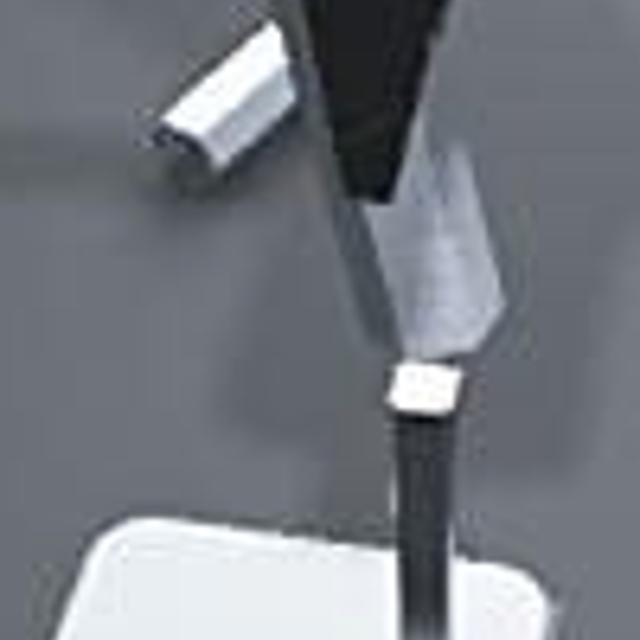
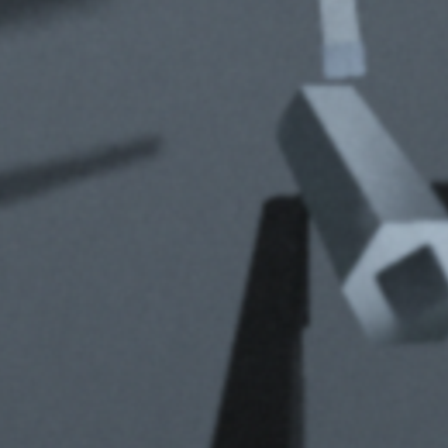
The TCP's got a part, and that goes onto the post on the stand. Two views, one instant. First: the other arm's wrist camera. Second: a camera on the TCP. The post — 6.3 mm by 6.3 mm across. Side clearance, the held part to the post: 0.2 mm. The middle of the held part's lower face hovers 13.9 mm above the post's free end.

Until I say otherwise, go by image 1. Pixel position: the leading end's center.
(436, 326)
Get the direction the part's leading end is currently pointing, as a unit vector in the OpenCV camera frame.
[0.17, 0.79, 0.58]
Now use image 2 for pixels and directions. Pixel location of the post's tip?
(343, 59)
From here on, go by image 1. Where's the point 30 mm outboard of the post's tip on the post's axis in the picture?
(423, 179)
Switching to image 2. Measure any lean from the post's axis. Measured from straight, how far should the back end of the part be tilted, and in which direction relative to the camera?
15.7°, away from the camera
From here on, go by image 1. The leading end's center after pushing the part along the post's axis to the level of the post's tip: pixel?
(436, 417)
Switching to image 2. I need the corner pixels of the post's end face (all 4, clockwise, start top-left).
(321, 44), (362, 40), (365, 74), (325, 78)
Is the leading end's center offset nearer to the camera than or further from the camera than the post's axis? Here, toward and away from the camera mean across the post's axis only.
further
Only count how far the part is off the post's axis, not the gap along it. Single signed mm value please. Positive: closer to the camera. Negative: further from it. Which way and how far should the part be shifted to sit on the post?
2
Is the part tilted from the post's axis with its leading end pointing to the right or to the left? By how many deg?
10.5 degrees left
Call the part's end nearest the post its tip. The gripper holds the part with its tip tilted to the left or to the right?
The tip is tilted to the left.
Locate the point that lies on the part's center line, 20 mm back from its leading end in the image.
(355, 183)
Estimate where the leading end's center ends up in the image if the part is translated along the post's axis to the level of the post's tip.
(317, 74)
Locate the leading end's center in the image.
(322, 128)
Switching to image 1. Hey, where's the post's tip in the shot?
(424, 387)
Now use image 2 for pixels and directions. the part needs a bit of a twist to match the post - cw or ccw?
cw
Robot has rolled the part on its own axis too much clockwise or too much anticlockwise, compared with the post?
anticlockwise
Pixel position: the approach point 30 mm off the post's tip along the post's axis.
(360, 188)
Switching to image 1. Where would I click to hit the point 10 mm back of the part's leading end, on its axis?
(414, 244)
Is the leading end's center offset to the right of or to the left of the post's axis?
right
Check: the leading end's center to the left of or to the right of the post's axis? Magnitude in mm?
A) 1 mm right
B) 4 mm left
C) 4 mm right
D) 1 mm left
A
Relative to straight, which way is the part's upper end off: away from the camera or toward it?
Its upper end is off away from the camera.
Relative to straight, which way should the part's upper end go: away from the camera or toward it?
Its upper end should go toward the camera.
